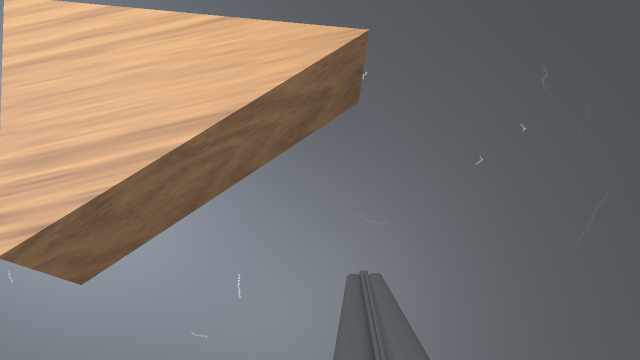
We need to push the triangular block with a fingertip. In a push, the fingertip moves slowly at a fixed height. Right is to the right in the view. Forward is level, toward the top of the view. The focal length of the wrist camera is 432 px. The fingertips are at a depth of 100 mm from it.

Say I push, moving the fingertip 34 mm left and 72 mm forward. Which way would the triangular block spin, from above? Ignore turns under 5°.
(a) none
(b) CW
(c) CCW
c

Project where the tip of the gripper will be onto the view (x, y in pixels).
[238, 47]

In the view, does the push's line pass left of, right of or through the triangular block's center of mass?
Right of it
